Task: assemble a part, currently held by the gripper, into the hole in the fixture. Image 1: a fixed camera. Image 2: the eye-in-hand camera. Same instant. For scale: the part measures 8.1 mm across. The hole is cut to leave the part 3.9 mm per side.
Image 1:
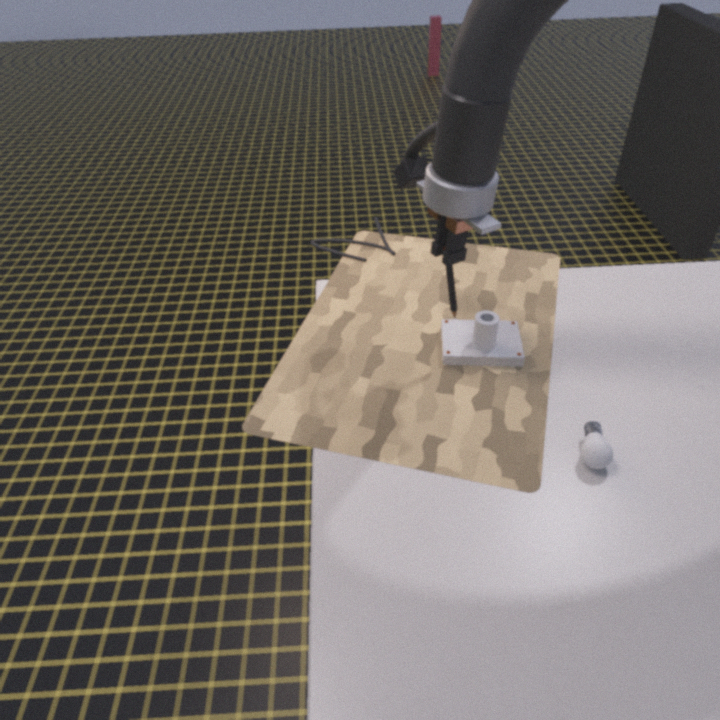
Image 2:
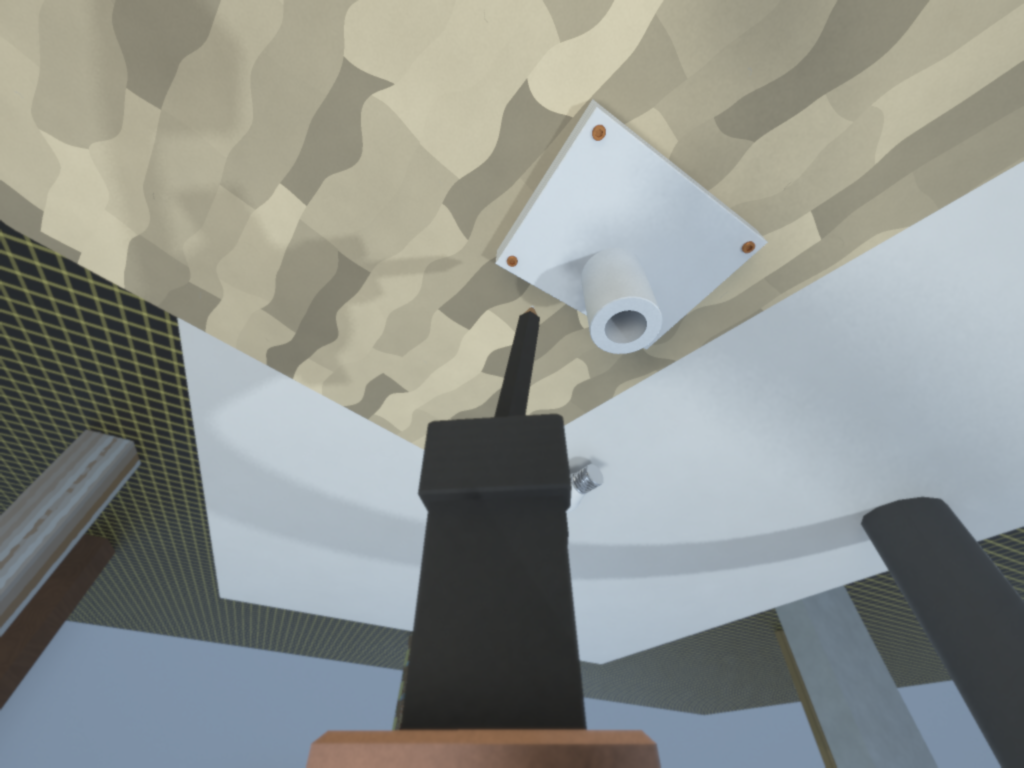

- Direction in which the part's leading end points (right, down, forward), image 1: [0.18, 0.80, 0.57]
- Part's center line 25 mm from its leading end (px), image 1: (452, 300)
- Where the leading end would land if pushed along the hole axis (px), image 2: (532, 301)
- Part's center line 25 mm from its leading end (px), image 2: (525, 340)

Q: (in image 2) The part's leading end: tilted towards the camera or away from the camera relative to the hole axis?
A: Away

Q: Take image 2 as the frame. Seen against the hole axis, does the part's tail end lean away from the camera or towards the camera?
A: Towards
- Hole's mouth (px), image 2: (625, 327)

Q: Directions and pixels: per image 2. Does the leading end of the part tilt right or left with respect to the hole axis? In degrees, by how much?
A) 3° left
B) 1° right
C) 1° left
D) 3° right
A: D
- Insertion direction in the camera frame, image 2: [0.05, -0.70, 0.71]

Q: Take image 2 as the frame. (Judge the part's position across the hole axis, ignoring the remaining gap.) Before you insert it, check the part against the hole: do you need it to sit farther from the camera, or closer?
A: Farther
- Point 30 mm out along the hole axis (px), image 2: (640, 381)
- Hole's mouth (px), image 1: (487, 317)
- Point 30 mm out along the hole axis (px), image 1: (490, 295)
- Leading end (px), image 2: (532, 306)
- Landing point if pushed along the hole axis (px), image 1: (454, 321)
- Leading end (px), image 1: (455, 319)

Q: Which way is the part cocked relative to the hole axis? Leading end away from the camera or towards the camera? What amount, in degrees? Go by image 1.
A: Towards, 3°

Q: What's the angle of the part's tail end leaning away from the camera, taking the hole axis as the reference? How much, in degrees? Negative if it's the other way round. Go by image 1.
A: 3
